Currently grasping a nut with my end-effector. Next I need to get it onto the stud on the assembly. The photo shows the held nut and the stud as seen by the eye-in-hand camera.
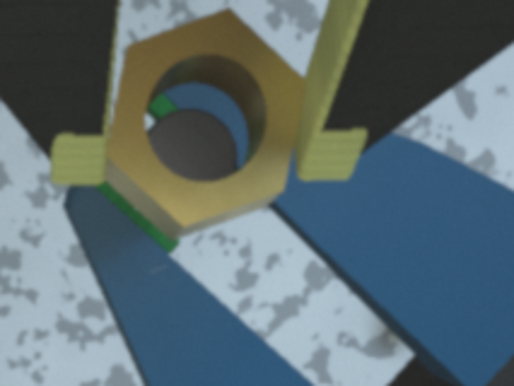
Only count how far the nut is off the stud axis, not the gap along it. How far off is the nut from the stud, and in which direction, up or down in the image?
1.9 mm up
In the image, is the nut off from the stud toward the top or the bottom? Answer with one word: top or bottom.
top
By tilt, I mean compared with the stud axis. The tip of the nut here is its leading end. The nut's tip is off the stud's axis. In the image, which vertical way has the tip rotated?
Down
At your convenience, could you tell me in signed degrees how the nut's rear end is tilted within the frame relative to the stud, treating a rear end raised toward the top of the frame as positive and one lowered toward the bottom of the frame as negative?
+7°
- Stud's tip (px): (187, 161)
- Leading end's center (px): (192, 142)
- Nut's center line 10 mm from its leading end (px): (205, 119)
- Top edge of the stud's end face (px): (190, 107)
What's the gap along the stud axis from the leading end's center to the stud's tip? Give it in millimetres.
Unclear from nearly end-on: about 0 to 9 mm. A side view would help.
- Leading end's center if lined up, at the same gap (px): (189, 160)
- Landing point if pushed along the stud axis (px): (190, 144)
